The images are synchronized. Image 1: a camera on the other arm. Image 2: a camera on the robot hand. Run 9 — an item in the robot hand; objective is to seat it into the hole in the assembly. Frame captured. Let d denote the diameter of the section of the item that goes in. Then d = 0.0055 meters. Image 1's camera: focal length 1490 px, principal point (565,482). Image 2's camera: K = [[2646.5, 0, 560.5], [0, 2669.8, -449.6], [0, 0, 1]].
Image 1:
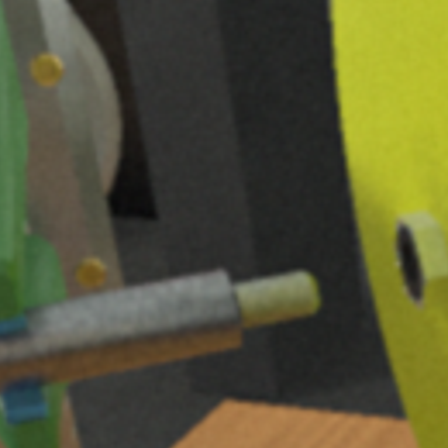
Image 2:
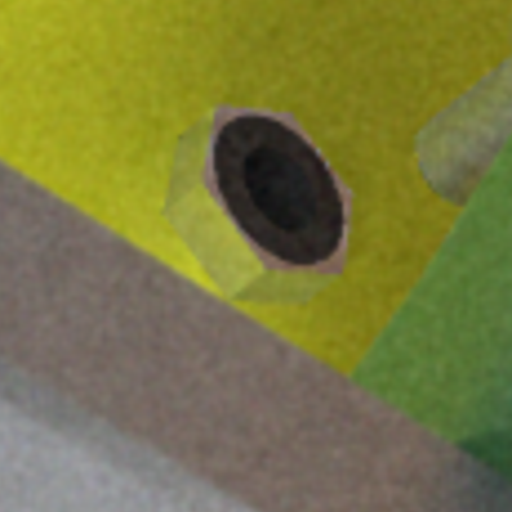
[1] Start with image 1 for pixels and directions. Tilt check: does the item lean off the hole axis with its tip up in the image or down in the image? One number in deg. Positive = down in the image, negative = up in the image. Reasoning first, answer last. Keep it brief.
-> Tip at (314,291)
30 mm back along its center line: (78,338)
If it were straight, that would be at (78,338)
The difference has a component of 0.0 px down in the image
At about 8.23 px/mm, that's 0.0 / 8.23 = 0.0 mm
Its tail end leans asin(0.0 / 30) = 0° that way
So: 0
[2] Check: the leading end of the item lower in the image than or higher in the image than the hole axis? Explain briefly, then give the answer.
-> Tip at (314,291), hole at (409,263)
Gap along the axis ≈ 11.8 mm
Pushed straight in, it lands at (400,274)
Its miss has a component of 9.1 px down in the image
Scale that way ≈ 7.75 px/mm
Offset = 9.1 / 7.75 = 1.2 mm
So: lower
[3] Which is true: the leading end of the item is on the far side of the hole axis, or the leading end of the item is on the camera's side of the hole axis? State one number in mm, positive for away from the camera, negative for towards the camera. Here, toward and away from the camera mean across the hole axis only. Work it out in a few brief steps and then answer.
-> Image 1: tip at (314,291), hole at (409,263)
Image 2: tip at (442,172), hole at (279,189)
Let g be the gap along the axis, d the offset away from image 1's camera, and s the offset downward in image 1
s ≈ 1.2 mm
In image 1 it looks 12.8 mm out along the axis: 0.96 g + 0.27 d = 12.8
In image 2 it looks 5.1 mm across the axis (down is positive): 0.79 d + 0.62 s = 5.1
Solving: g = 11.8 mm, d = 5.5 mm
So: 5.5
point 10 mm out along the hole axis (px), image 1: (334,278)
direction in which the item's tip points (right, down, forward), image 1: [0.91, -0.23, 0.33]
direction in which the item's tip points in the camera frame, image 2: [-0.68, 0.61, 0.42]
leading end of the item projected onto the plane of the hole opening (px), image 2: (310,274)
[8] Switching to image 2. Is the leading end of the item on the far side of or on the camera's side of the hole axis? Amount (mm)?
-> 2.4 mm to the camera's side
